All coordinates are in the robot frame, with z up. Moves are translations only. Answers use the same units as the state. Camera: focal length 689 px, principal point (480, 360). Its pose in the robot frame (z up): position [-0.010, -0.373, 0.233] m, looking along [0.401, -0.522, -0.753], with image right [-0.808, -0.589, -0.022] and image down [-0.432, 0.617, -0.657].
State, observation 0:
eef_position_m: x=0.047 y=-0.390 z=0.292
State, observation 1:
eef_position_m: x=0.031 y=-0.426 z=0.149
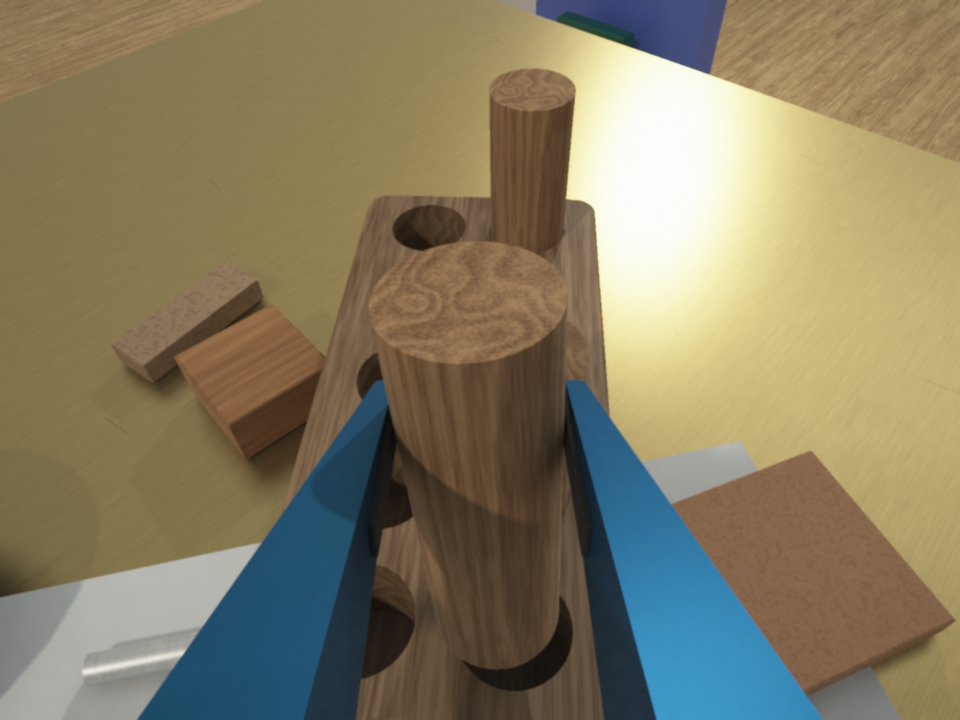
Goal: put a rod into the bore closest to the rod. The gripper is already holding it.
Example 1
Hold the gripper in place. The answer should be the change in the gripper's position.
x=0.000 y=0.000 z=0.000

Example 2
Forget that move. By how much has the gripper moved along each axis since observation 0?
x=-0.016 y=-0.036 z=-0.143
